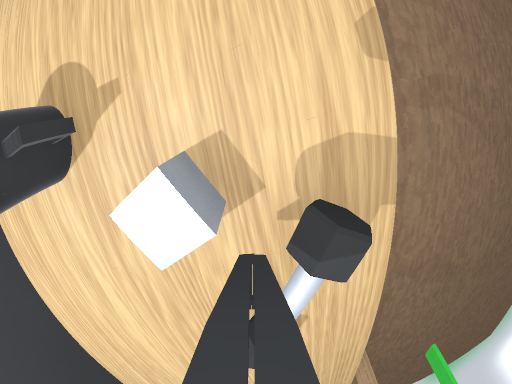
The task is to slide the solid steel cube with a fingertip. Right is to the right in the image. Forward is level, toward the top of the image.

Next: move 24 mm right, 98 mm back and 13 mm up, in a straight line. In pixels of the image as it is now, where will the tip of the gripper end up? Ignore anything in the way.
(281, 352)

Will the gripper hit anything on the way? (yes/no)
no

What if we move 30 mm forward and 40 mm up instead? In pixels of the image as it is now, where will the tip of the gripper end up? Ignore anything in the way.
(251, 257)
